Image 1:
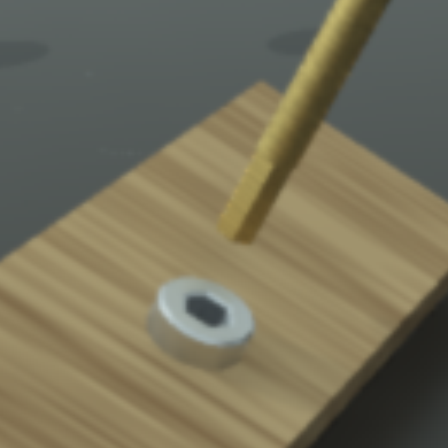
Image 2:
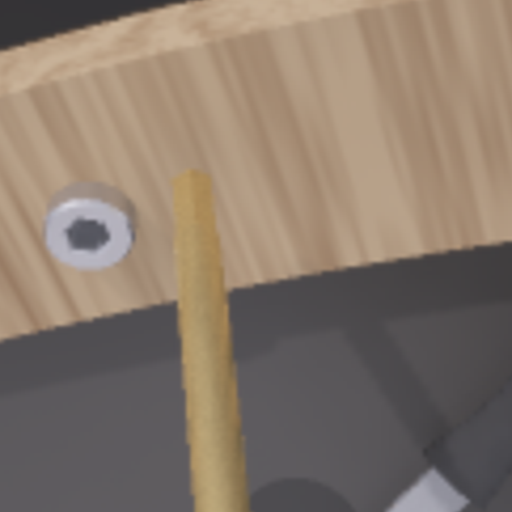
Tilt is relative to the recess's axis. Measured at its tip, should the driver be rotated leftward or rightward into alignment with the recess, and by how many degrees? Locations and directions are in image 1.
Rightward, 1.7°

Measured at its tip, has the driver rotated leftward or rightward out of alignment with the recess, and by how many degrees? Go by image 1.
Leftward, 1.7°

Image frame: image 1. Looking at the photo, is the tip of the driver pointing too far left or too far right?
It's pointing too far left.

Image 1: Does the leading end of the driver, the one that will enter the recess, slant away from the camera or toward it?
toward

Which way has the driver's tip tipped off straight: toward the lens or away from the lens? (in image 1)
Toward the lens, by 7.1°.

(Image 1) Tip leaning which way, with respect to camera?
Toward the camera.

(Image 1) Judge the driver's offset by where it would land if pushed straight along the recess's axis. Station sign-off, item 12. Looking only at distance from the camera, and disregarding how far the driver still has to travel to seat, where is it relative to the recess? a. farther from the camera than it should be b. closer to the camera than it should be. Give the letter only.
a

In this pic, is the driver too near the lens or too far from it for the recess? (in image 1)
Too far

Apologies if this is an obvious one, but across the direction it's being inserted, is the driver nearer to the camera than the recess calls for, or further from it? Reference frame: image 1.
further

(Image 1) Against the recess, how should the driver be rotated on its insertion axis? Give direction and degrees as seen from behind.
Anticlockwise 14.9°

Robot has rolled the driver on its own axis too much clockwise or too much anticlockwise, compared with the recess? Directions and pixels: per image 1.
clockwise
